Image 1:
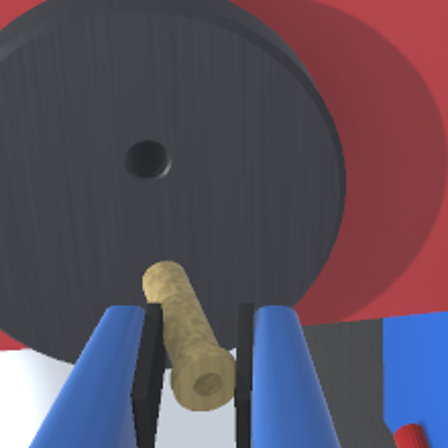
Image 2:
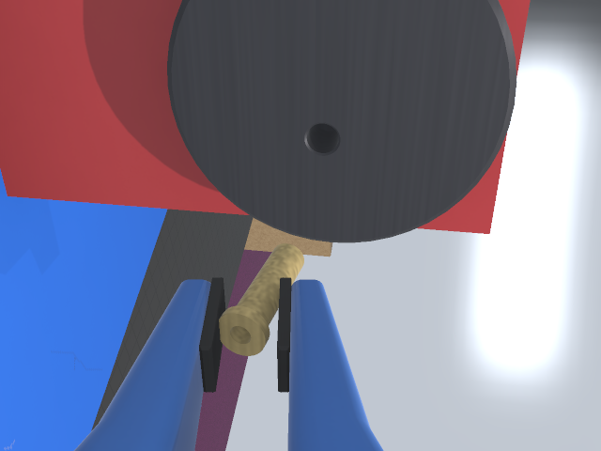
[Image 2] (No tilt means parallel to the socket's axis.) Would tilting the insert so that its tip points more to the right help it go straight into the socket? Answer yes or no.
no

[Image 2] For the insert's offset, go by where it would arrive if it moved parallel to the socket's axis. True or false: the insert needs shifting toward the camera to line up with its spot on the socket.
True

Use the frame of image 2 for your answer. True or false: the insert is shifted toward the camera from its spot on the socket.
False
